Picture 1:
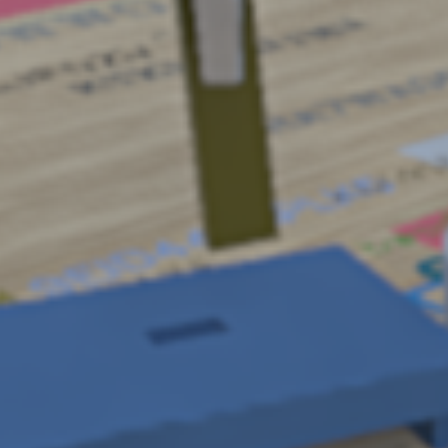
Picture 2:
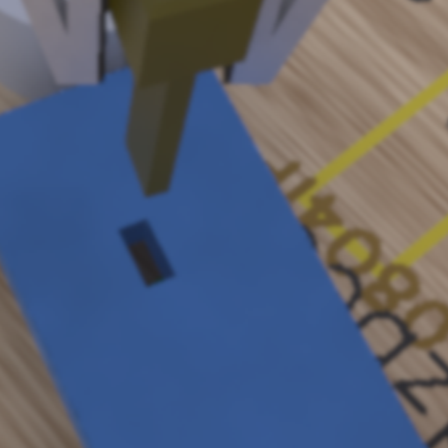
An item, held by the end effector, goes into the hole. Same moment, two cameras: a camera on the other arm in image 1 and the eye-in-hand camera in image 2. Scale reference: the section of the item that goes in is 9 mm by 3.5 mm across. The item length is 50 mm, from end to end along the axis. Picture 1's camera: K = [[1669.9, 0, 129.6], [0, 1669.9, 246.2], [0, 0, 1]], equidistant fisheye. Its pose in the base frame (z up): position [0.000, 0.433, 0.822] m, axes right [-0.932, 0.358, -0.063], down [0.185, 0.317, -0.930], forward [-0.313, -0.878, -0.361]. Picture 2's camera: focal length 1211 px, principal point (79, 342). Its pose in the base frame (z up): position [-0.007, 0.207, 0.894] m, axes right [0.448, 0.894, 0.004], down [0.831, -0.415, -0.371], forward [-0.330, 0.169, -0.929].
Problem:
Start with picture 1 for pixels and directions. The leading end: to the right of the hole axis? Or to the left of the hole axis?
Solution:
Right
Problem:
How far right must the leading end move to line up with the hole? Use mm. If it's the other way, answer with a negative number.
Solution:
-7.5
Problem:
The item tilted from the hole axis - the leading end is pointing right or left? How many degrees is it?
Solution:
Right, 4 degrees
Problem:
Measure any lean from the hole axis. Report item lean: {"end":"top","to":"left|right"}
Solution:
{"end":"top","to":"left"}
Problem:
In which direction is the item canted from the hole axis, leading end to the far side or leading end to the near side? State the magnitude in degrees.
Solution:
Far side, 1 degree
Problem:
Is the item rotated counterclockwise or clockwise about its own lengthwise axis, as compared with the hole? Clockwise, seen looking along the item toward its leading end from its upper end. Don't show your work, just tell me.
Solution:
Clockwise
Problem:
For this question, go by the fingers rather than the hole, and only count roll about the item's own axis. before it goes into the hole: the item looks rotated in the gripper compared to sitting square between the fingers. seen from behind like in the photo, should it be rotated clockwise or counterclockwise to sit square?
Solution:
clockwise
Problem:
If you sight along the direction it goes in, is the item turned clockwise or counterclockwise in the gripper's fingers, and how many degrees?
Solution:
Counterclockwise, 18 degrees
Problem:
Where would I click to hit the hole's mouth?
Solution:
(186, 331)
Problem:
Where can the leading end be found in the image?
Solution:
(241, 240)
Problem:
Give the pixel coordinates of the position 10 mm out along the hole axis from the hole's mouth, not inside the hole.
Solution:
(182, 258)
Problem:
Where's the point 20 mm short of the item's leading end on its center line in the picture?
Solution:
(223, 89)
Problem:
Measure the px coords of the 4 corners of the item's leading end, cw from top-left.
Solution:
(203, 243), (271, 229), (279, 238), (210, 253)
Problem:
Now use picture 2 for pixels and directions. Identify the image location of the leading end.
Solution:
(146, 166)
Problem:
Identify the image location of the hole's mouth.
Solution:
(146, 252)
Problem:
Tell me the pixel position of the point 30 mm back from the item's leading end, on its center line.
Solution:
(168, 51)
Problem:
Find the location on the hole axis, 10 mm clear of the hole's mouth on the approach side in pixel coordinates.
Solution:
(150, 221)
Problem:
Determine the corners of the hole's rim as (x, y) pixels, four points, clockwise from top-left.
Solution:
(117, 229), (146, 218), (176, 276), (146, 288)
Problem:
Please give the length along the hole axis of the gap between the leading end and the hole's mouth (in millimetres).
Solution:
12.0 mm
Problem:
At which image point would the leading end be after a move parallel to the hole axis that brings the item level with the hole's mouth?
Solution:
(142, 207)
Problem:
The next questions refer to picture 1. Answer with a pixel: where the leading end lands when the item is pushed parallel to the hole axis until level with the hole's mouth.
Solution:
(244, 328)
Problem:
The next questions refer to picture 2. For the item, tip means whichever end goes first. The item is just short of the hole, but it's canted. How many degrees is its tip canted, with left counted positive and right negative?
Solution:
+2°
